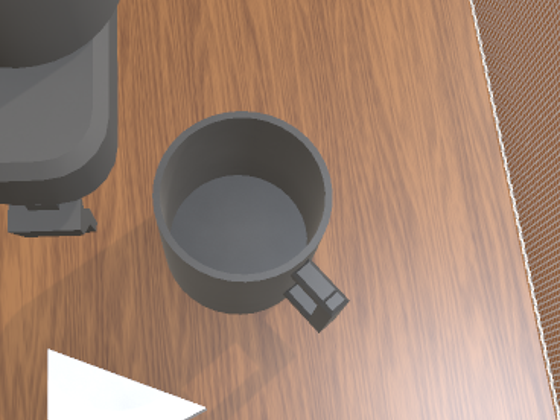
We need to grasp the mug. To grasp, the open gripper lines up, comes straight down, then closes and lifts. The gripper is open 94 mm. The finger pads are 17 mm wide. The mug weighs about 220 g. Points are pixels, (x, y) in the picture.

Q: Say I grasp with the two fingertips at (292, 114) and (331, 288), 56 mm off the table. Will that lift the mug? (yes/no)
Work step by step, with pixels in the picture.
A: Way in: a finger hits the mug at (317, 285).
Answer: no
